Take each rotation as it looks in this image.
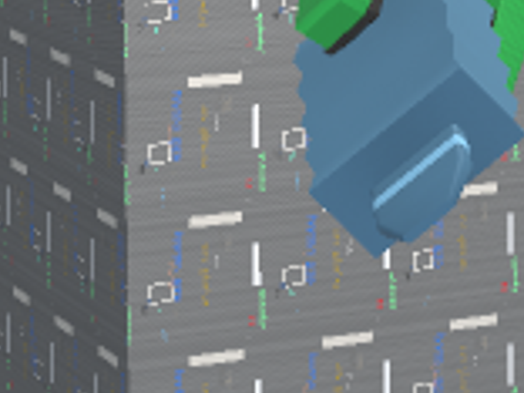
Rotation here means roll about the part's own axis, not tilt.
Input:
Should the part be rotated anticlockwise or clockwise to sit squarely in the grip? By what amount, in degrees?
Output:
anticlockwise, 13°

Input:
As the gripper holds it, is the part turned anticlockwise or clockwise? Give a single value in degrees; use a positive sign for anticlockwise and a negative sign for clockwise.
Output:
-13
